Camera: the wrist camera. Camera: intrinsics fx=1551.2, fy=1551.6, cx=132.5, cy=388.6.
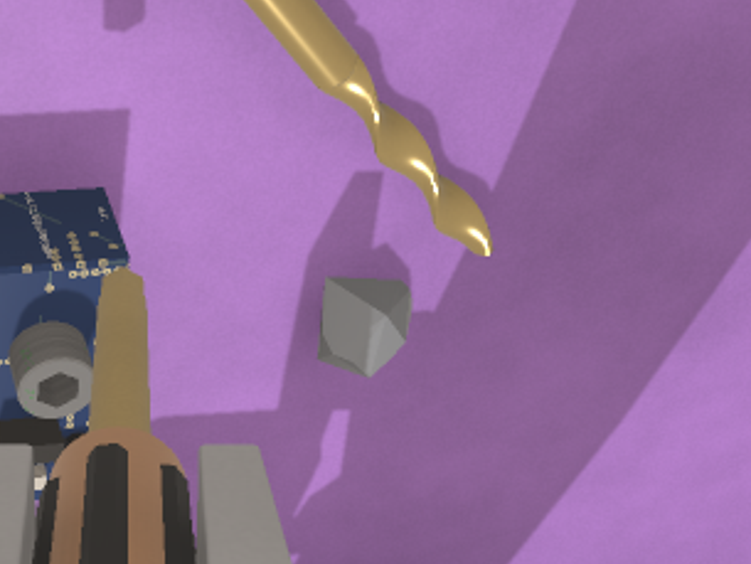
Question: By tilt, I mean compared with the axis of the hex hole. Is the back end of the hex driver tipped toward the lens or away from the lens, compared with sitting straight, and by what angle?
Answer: Toward the lens, 26°

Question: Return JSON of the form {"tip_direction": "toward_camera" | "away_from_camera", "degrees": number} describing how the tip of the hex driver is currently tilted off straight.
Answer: {"tip_direction": "away_from_camera", "degrees": 26}

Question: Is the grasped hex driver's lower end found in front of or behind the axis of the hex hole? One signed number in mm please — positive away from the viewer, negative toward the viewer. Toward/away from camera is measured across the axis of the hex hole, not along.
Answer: -21

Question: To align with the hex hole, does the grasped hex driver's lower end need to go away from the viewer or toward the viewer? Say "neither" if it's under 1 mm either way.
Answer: Away

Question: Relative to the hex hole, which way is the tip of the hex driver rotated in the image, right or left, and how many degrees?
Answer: Right, 7 degrees

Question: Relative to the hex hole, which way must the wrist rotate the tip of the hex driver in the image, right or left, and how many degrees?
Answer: Left, 7 degrees

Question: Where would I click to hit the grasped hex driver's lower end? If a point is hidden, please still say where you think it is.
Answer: (122, 288)

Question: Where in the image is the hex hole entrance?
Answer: (58, 390)

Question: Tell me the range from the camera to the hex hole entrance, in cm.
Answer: 26.3 cm

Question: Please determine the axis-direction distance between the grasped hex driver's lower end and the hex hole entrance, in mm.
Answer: 4

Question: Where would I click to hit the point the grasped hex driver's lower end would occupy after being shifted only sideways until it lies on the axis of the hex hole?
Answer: (62, 406)

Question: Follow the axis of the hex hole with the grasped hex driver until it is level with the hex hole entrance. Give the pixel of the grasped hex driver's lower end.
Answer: (117, 272)
